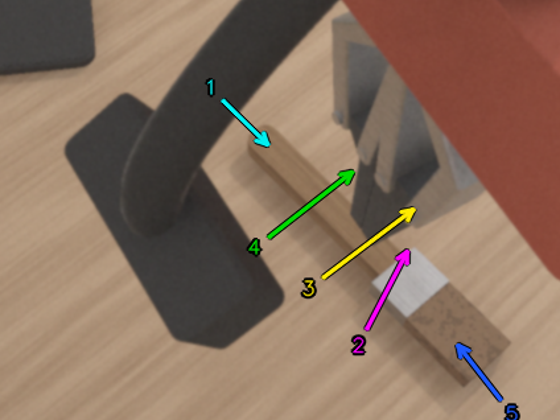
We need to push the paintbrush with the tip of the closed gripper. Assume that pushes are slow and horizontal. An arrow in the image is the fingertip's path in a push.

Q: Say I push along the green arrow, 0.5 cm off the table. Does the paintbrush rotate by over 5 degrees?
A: Yes
